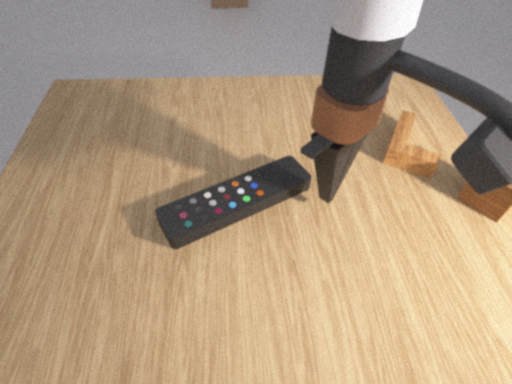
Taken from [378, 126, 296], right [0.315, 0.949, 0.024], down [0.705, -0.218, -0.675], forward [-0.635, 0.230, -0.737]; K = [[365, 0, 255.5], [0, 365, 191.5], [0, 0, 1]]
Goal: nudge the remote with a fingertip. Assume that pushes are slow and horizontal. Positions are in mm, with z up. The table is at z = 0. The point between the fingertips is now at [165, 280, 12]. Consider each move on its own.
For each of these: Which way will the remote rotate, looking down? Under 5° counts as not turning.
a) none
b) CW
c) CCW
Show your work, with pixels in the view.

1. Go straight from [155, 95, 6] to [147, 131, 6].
Center of mass: [237, 198]
Path: [144, 239] to [180, 224]
The line of the push goes through the center of mass.
That leaves almost no lever to turn it.
Answer: a

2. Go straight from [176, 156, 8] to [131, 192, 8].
Center of mass: [237, 198]
Path: [211, 240] to [235, 198]
Looking along the push, its line passes 3 mm left of the center of mass.
The fingertip meets that side 52° from head-on, so it slides along it, and the force ends up left of the center of mass.
That turns it clockwise.
Answer: b
